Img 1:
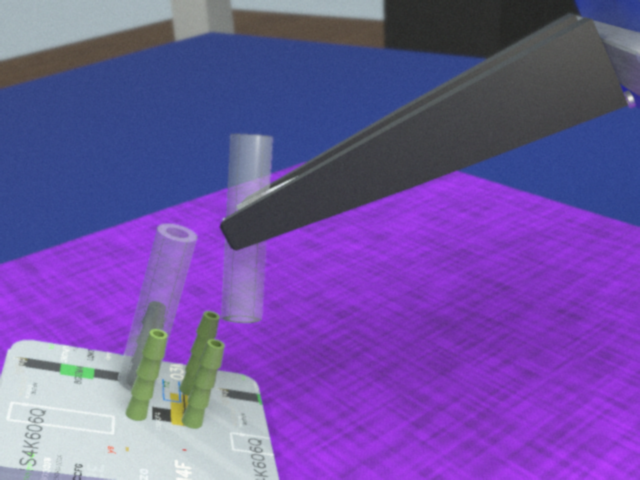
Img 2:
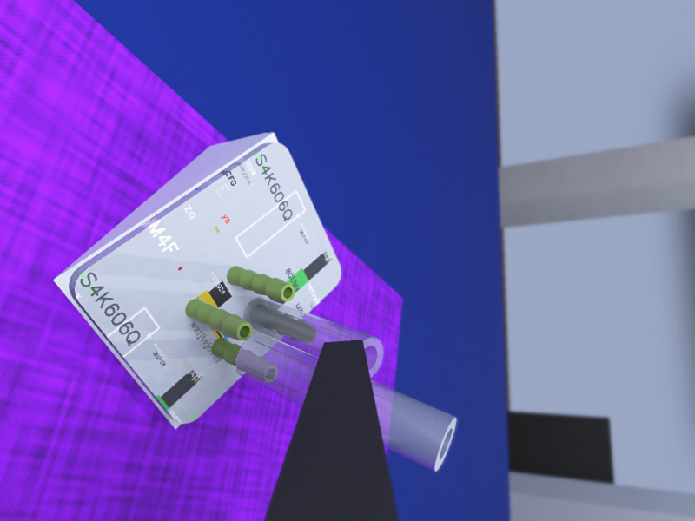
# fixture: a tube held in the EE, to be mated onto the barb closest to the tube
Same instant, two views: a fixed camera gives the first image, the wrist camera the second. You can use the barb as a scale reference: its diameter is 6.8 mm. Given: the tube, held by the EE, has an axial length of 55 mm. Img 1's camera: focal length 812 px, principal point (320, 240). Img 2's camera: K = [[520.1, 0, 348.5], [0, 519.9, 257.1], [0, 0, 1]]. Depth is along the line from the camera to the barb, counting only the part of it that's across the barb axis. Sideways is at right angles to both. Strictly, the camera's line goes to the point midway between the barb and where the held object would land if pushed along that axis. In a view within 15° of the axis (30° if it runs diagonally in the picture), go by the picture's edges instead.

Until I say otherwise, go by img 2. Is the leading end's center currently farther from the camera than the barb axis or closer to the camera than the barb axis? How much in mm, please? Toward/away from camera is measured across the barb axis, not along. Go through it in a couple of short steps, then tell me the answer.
Img 2: leading end at (250, 353), barb at (244, 331)
Img 1: leading end at (241, 319), barb at (216, 343)
Let g be the gap along the axis, d the offset away from img 2's camera, and s the offset downward in img 2
s ≈ 4.6 mm
In img 2 it looks 3.9 mm out along the axis: 0.6 g + 0.8 d - 0.02 s = 3.9
In img 1 it looks 9.2 mm out along the axis: 0.87 g + 0.38 d + 0.31 s = 9.2
Solving: g = 10.0 mm, d = -2.5 mm
So: closer, 2.5 mm

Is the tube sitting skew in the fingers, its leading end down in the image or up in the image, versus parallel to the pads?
up

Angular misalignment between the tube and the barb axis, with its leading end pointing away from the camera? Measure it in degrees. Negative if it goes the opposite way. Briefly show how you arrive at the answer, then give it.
If it were straight, the tube would be seen about 39° from end-on
It's seen about 59° from end-on
Its rear end leans 59 - 39 = 20° farther from the camera, so its leading end points closer to the camera
So: -20
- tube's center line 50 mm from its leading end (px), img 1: (250, 152)
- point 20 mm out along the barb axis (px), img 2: (287, 351)
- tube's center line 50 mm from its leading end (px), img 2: (425, 434)
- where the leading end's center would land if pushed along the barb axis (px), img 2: (230, 343)
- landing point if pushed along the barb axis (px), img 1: (232, 346)
